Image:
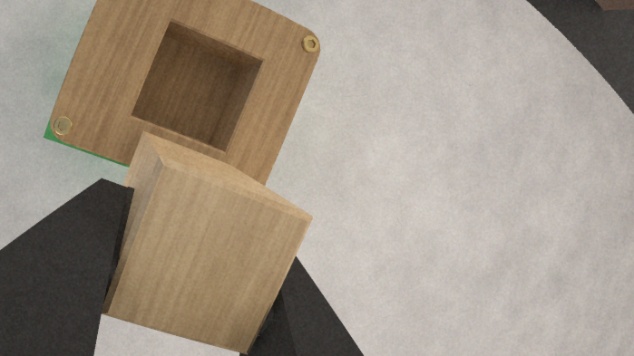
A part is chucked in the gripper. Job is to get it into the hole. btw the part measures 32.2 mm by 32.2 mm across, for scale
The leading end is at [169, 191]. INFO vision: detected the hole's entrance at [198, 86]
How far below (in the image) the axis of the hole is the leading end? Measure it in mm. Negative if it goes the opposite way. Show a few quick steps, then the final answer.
Leading end at [169, 191], hole at [198, 86]
Gap along the axis ≈ 3.7 mm
Pushed straight in, it lands at [168, 189]
Its miss has a component of 102.8 px down in the image
Scale that way ≈ 2.87 px/mm
Offset = 102.8 / 2.87 = 35.8 mm
Answer: 35.8
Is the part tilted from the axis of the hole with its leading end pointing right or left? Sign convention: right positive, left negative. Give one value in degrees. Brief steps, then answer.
Leading end at [169, 191]
50 mm back along its center line: [191, 233]
If it were straight, that would be at [191, 233]
The difference has a component of 0.0 px right
At about 4.21 px/mm, that's 0.0 / 4.21 = 0.0 mm
Its back end leans asin(0.0 / 50) = 0° that way
Answer: 0
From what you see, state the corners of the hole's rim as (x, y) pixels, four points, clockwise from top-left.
[170, 20], [263, 60], [225, 152], [130, 115]
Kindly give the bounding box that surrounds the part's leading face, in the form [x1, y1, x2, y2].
[114, 135, 225, 244]
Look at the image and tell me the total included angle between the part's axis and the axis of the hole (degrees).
0
